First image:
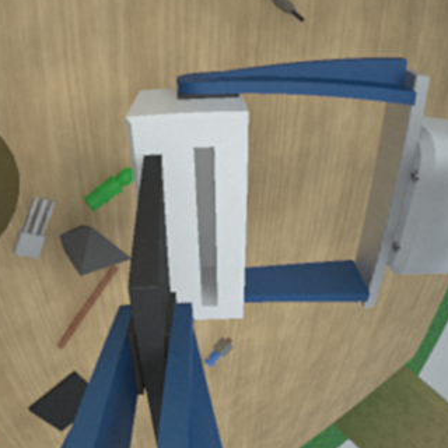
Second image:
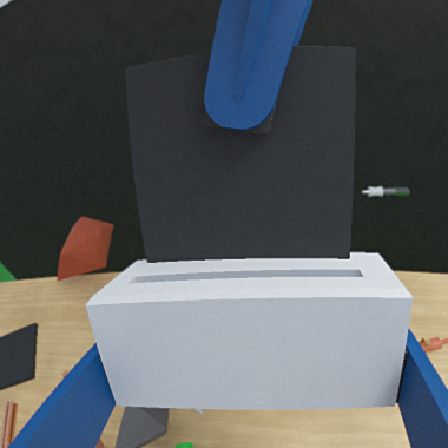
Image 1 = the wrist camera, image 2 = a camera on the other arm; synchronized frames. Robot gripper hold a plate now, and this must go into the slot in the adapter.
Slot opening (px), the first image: (207, 236)
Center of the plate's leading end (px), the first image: (159, 241)
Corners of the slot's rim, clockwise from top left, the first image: (193, 147), (214, 146), (217, 306), (201, 306)
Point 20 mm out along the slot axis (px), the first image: (208, 271)
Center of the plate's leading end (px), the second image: (244, 256)
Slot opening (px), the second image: (240, 274)
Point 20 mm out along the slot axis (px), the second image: (236, 202)
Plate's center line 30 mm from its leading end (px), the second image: (239, 162)
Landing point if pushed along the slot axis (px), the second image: (245, 257)
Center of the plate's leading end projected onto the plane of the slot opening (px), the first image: (159, 240)
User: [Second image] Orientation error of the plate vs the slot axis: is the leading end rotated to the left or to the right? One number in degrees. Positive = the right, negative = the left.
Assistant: 0
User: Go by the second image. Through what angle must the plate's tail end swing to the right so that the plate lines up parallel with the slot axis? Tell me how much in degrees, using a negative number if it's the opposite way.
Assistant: 0
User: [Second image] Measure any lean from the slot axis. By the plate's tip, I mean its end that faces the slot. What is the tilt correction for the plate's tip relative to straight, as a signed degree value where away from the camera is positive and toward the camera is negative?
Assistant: -3°
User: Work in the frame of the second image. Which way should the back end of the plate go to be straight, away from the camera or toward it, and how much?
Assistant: Away from the camera, 3 degrees.
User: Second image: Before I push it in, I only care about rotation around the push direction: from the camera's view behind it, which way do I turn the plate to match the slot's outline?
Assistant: Counterclockwise
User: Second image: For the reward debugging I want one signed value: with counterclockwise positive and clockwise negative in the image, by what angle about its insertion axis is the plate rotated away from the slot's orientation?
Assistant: -2°
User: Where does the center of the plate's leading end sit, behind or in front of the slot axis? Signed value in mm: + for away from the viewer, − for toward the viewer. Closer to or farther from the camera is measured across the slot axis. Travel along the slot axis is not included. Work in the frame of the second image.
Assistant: 16.7
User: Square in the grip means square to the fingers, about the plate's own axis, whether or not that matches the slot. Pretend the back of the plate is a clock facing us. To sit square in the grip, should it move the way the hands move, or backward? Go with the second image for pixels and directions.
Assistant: It should move backward, 2°.
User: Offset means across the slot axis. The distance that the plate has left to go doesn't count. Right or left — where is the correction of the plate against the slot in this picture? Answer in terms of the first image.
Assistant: Right
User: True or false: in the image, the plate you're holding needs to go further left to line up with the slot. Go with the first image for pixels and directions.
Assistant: False
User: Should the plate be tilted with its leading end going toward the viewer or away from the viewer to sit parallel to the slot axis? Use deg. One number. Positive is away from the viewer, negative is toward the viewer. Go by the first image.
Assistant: -1
